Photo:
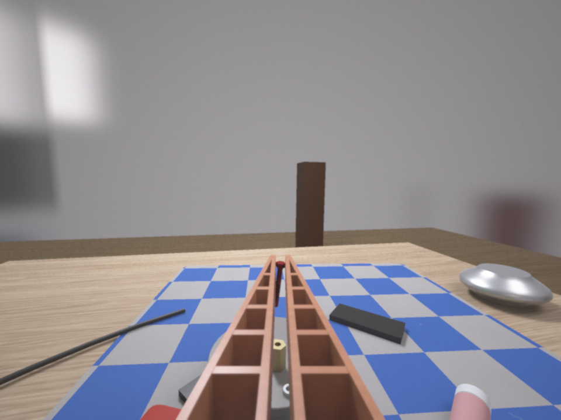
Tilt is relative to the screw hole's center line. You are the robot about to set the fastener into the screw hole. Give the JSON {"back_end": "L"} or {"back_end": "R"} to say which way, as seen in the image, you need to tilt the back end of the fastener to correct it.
{"back_end": "L"}
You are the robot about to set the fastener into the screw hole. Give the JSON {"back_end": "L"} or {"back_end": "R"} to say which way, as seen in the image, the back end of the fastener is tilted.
{"back_end": "R"}
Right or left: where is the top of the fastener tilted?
right
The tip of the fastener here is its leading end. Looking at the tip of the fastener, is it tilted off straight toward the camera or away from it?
Away
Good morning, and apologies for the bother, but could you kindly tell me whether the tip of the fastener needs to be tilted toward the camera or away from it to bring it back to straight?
Toward
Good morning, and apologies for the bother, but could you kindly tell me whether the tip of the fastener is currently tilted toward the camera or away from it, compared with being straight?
Away
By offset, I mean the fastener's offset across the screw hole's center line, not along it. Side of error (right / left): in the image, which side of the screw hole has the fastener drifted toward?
Left
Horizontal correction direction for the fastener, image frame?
right
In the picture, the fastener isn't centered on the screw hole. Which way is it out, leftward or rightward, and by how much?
Leftward, 2 mm
